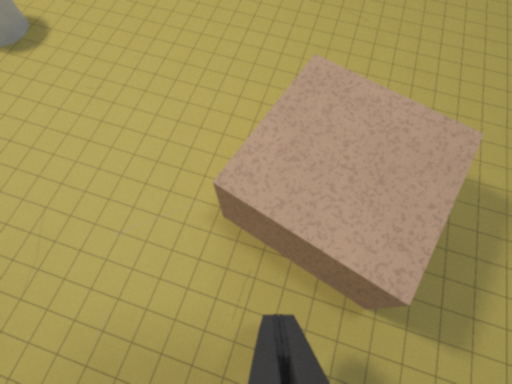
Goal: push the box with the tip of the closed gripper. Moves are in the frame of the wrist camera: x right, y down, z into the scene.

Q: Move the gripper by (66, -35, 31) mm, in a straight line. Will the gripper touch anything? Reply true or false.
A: true

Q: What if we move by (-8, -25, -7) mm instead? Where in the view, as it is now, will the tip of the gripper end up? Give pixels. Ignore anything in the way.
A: (257, 274)

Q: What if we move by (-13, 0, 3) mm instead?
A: (247, 324)

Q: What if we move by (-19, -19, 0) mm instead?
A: (234, 282)
